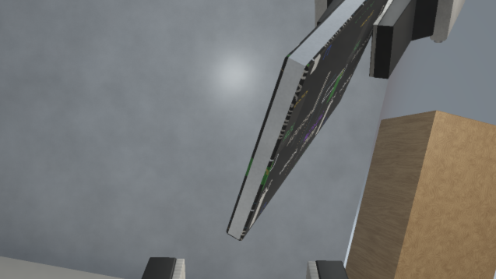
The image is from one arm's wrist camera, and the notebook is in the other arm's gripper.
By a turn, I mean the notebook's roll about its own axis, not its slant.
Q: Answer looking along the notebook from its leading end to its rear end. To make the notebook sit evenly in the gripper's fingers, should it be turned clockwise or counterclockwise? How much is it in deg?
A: counterclockwise, 21°
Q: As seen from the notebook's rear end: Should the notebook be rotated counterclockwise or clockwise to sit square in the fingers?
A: clockwise
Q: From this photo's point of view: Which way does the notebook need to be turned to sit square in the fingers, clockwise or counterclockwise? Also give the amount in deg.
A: counterclockwise, 21°
